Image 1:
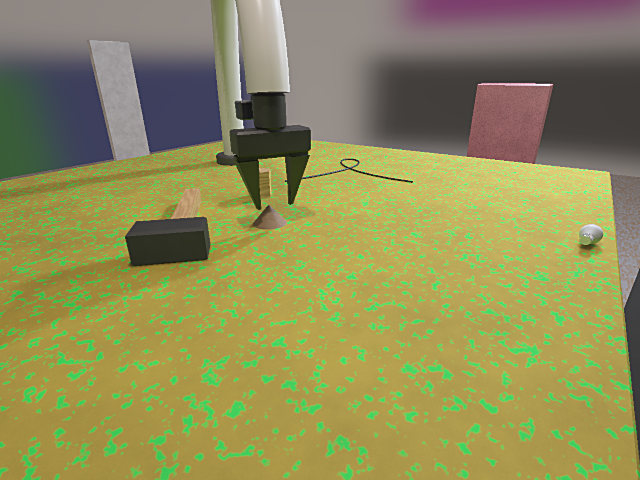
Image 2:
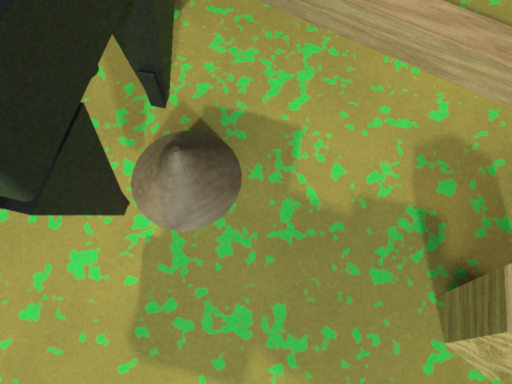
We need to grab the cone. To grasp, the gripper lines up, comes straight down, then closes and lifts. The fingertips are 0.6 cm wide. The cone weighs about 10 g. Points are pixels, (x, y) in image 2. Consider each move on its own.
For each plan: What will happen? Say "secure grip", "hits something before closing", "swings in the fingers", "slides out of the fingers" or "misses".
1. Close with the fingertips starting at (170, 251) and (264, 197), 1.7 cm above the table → misses
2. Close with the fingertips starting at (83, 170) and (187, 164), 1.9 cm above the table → hits something before closing
